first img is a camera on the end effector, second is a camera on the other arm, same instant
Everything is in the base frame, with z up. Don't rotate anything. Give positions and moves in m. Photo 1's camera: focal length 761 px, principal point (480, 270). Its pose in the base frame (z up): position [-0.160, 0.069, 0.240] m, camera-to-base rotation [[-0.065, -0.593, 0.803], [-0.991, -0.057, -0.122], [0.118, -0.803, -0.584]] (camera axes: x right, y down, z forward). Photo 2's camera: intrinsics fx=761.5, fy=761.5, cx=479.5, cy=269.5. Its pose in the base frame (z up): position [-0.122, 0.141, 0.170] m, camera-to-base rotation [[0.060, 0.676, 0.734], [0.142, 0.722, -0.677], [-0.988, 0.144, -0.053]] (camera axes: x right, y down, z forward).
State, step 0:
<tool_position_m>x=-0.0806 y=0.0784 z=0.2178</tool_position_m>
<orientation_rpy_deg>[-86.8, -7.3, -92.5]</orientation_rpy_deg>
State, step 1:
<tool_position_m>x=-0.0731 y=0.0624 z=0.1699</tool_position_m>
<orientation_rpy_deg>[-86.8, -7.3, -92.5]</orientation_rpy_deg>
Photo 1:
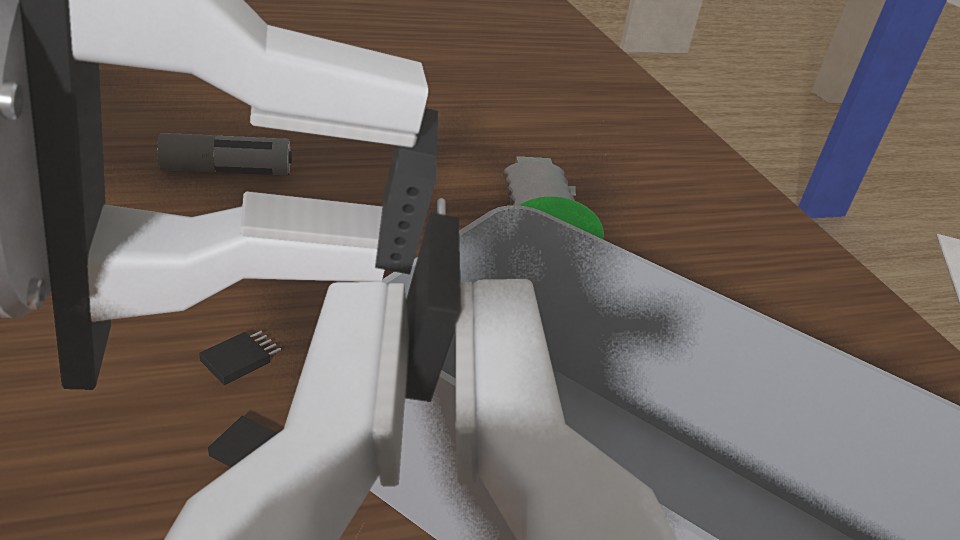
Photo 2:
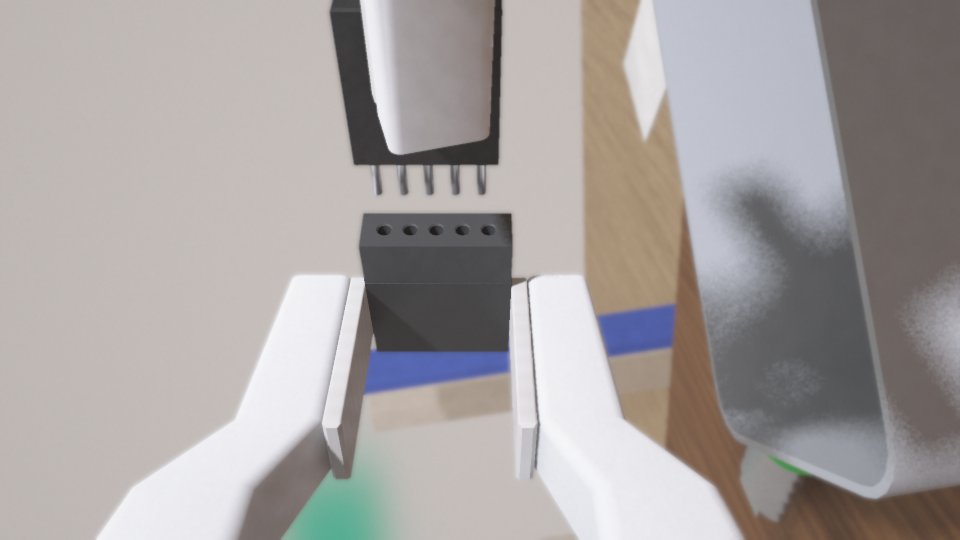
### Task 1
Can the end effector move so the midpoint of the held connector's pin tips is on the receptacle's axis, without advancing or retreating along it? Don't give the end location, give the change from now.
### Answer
x=0.0002 y=0.0047 z=-0.0003

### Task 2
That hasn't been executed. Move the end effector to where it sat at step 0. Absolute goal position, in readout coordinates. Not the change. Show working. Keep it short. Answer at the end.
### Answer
Now at x=-0.0731 y=0.0624 z=0.1699
Move by x=-0.0075 y=0.0160 z=0.0479
x: -0.0731 - 0.0075 = -0.0806
y: 0.0624 + 0.0160 = 0.0784
z: 0.1699 + 0.0479 = 0.2178
Answer: x=-0.0806 y=0.0784 z=0.2178

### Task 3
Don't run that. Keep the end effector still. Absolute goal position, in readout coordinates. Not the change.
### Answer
x=-0.0731 y=0.0624 z=0.1699

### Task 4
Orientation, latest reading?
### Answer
[-86.8, -7.3, -92.5]
